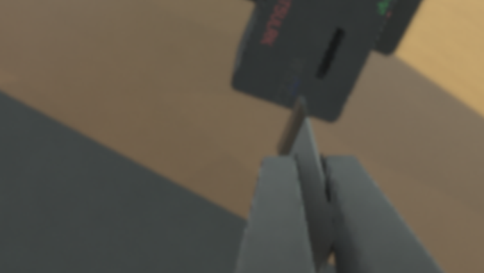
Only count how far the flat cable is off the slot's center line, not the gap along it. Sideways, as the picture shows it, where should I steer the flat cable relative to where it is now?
Further right
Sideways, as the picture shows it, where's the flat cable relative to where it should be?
Too far left
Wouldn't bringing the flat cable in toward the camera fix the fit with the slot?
Yes
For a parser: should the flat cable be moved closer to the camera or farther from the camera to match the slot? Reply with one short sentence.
It should be moved closer to the camera.
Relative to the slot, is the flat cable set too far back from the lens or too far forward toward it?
Too far back from the lens, 5.4 mm.
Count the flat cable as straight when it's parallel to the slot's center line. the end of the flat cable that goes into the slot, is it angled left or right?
left
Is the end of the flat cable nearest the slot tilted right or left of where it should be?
left
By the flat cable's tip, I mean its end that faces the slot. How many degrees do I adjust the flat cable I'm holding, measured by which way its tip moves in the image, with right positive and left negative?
8°
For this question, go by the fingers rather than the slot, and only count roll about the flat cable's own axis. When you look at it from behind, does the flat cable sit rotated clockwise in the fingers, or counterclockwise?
clockwise
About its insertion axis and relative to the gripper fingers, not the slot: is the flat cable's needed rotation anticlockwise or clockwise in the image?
anticlockwise
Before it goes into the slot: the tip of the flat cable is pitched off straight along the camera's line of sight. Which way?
Away from the lens
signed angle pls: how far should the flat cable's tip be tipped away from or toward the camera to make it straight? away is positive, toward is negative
-7°
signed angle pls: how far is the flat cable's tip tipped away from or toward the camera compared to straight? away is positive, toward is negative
+7°
